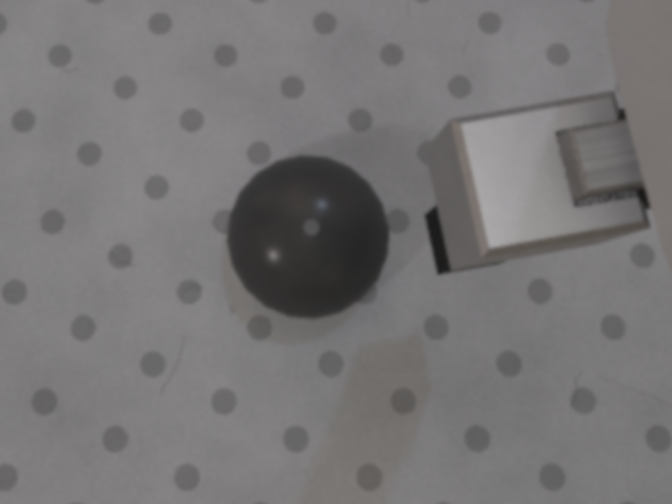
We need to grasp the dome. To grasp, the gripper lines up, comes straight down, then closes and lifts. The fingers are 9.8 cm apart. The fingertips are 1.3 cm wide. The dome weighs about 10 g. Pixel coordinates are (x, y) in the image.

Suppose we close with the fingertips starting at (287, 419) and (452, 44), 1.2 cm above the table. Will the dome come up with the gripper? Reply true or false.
false
